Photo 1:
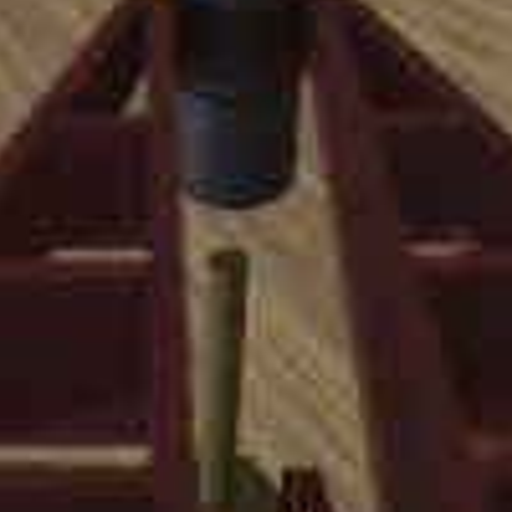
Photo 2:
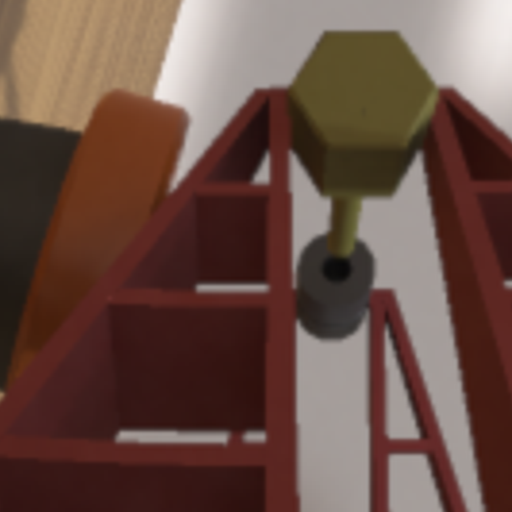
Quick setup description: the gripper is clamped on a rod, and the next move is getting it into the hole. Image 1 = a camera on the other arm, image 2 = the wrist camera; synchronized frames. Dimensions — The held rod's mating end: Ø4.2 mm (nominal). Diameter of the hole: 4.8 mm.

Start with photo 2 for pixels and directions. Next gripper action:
It's lined up and straight, so guide it straight in.
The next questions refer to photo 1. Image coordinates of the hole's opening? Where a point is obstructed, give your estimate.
[232, 168]
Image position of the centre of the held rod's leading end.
[227, 261]
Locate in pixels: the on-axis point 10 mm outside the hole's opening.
[229, 244]
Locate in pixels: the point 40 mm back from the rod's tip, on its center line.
[216, 506]
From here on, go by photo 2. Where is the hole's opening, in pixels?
[336, 268]
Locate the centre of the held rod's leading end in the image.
[340, 243]
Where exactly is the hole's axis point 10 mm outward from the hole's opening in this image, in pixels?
[339, 248]
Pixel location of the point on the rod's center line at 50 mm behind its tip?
[361, 103]
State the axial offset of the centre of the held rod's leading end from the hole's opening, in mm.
12 mm
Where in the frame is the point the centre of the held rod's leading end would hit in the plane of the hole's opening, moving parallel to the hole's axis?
[336, 268]
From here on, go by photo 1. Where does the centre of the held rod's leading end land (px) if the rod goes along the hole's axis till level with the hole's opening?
[232, 168]
